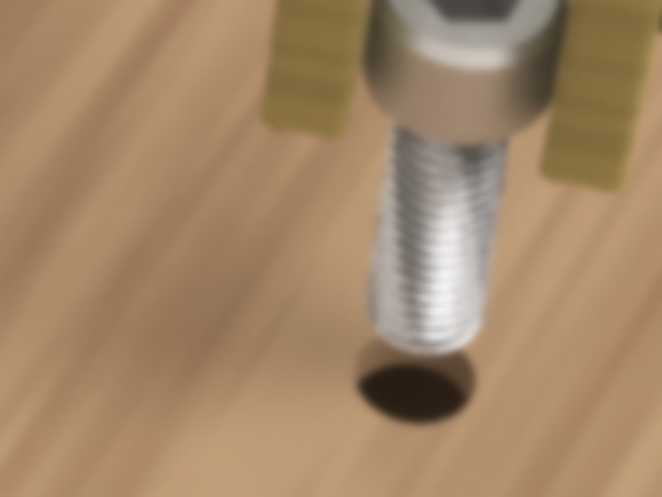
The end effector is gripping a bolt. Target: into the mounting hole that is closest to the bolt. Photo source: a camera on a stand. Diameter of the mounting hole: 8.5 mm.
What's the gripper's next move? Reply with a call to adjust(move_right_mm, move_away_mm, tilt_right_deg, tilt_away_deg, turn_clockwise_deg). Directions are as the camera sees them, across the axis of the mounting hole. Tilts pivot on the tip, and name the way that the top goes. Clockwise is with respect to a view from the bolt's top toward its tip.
adjust(0.1, 0.0, 0, 0, 0)

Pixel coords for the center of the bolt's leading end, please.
[423, 312]

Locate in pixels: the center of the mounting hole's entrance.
[414, 376]

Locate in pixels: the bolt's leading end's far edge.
[430, 270]

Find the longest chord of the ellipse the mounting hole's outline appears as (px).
124

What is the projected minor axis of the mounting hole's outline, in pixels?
94

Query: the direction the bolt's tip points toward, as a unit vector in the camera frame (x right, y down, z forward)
[-0.03, 0.66, 0.75]

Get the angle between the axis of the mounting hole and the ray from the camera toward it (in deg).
40

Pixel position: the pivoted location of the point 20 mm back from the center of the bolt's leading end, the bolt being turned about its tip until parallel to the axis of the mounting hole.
[455, 114]

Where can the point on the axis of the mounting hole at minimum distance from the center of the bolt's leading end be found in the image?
[425, 312]

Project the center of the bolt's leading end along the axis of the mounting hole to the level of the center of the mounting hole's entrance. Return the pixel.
[413, 376]
